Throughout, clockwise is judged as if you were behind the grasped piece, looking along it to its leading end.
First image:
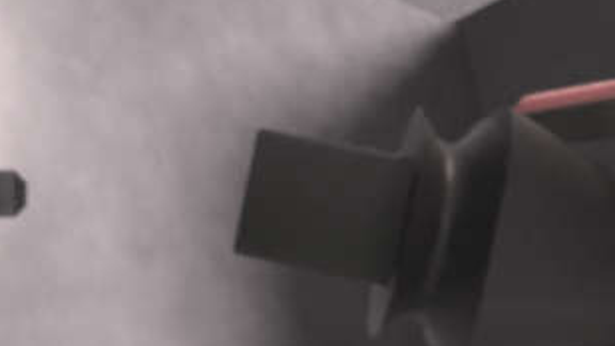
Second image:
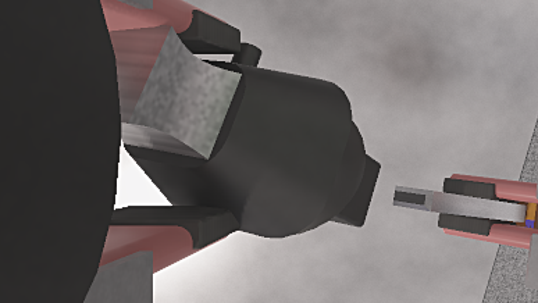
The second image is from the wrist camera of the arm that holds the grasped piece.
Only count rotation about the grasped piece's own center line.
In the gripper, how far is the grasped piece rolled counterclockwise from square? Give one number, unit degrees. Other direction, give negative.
-7
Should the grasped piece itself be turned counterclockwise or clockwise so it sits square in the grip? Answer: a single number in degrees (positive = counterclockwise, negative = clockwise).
7
